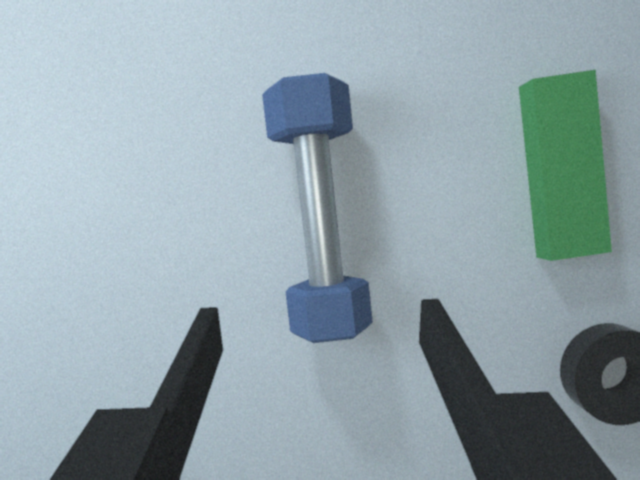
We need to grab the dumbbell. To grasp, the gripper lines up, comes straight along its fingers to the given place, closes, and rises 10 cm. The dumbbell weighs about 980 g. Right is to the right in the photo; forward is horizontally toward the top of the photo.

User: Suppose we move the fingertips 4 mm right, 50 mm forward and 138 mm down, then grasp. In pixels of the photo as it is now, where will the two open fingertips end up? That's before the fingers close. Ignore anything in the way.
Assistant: [271, 199] and [377, 195]

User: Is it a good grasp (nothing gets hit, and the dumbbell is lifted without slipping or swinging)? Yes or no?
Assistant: Yes

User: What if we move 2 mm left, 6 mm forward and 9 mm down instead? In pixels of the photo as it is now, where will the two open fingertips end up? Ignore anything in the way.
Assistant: [222, 308] and [410, 301]

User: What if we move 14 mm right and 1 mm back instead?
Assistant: [259, 332] and [456, 324]

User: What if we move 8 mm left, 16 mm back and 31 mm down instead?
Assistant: [220, 343] and [384, 336]

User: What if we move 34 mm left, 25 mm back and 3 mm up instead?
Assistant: [125, 399] and [326, 391]
